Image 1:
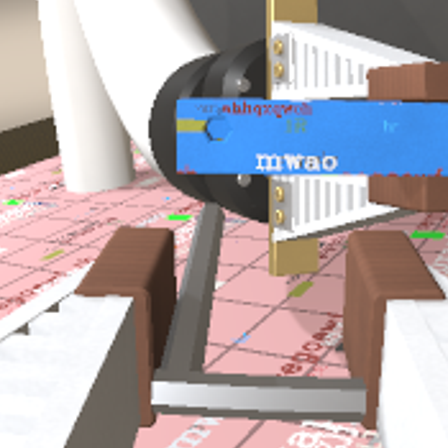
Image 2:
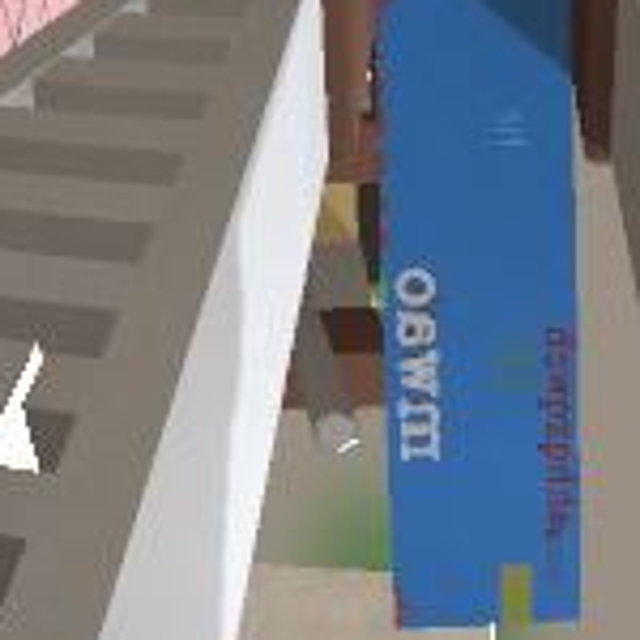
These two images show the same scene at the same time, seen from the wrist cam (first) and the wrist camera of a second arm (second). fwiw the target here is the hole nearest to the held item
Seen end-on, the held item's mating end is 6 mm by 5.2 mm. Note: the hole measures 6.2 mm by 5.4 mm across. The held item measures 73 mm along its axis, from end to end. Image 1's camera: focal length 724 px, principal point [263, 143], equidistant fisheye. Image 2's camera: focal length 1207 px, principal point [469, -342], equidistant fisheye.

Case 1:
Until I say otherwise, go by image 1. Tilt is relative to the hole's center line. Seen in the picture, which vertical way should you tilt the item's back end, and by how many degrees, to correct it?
Up, 9°

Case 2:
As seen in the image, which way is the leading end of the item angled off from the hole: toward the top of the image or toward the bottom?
top

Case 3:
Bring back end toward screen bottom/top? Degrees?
Toward screen top, 9°

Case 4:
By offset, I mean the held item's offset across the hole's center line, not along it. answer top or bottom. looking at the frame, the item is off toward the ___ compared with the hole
bottom

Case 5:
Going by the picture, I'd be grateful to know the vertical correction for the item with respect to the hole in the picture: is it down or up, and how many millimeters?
Up, 17 mm
